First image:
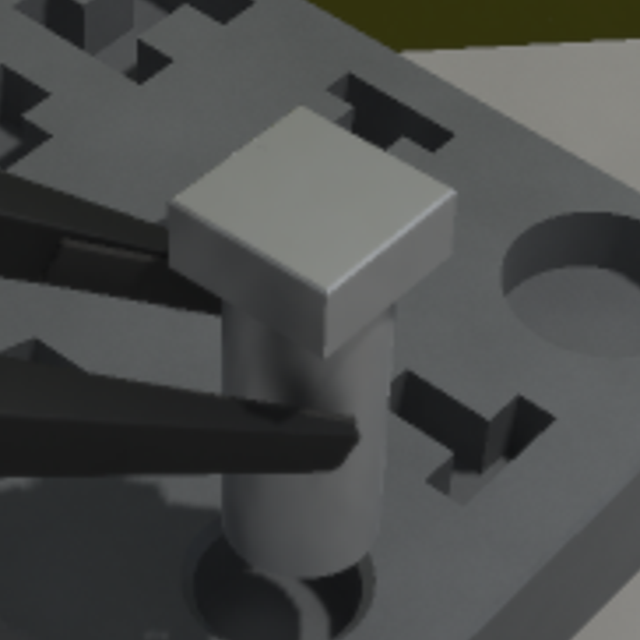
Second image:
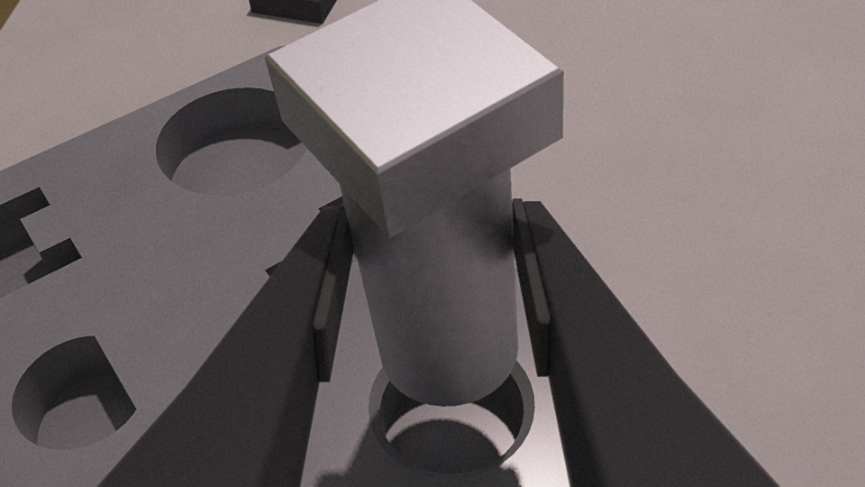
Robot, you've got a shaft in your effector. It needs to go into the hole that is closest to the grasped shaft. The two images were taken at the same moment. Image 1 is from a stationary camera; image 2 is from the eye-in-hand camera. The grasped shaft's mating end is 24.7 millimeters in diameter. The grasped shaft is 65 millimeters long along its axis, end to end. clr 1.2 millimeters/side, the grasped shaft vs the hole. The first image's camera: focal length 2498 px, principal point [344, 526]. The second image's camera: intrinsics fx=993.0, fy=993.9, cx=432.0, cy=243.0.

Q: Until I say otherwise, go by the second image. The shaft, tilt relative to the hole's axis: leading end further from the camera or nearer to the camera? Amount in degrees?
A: 0°
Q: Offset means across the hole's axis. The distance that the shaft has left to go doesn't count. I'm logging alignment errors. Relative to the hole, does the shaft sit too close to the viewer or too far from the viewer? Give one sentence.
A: It sits too far from the viewer.
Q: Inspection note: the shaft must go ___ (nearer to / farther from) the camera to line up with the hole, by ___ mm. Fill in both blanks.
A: Nearer to, 3 mm
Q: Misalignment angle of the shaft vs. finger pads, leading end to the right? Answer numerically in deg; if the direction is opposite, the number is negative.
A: 4
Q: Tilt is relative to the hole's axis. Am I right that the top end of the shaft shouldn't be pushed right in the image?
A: No
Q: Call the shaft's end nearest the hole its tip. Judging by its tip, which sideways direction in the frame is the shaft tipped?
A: Right
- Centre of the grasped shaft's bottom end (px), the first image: [301, 517]
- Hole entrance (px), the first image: [278, 577]
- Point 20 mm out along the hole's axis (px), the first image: [282, 496]
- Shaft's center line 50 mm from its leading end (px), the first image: [309, 276]
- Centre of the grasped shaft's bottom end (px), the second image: [448, 346]
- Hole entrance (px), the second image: [451, 402]
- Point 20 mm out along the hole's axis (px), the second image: [448, 341]
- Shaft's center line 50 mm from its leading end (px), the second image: [421, 144]
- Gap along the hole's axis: 14 mm
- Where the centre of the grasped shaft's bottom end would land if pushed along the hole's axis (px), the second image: [451, 387]
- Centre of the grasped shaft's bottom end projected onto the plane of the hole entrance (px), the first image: [297, 574]
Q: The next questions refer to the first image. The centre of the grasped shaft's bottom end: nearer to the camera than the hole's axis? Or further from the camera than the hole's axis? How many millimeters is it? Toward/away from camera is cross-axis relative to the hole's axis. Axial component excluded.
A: Further, 1 mm
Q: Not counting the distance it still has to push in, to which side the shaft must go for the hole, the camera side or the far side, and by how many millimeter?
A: To the camera side, 1 mm.
